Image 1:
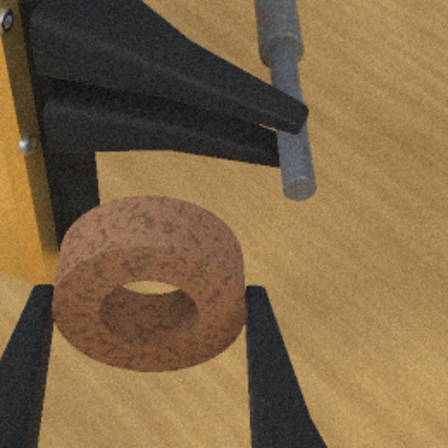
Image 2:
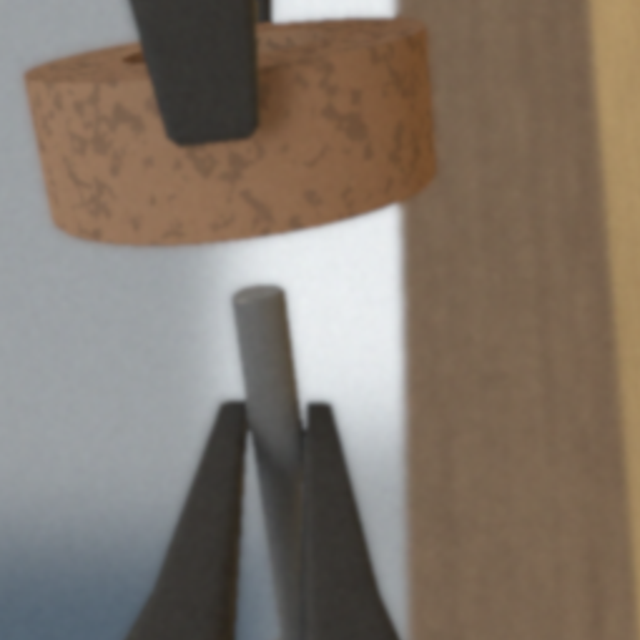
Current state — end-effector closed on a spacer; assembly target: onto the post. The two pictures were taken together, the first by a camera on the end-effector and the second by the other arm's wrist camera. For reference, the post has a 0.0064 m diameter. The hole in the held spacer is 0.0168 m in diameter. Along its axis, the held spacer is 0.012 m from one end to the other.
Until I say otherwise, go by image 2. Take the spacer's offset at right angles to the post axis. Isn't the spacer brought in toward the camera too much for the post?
Yes

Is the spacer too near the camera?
Yes

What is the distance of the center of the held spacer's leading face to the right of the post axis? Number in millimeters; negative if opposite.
0.0

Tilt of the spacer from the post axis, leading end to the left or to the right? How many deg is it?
0°

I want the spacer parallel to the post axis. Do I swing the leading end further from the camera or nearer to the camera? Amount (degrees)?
0°

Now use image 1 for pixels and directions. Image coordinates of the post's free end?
(299, 190)

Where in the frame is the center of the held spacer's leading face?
(151, 262)

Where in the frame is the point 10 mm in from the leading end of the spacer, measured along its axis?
(149, 305)

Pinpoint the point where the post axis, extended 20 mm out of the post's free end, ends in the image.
(310, 266)

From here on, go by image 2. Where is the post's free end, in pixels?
(257, 291)

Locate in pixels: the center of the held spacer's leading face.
(244, 192)

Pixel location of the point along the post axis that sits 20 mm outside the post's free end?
(233, 110)

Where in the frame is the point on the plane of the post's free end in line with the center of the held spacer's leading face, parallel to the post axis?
(270, 380)

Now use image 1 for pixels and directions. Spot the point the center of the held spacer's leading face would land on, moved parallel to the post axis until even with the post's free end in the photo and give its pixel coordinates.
(154, 197)
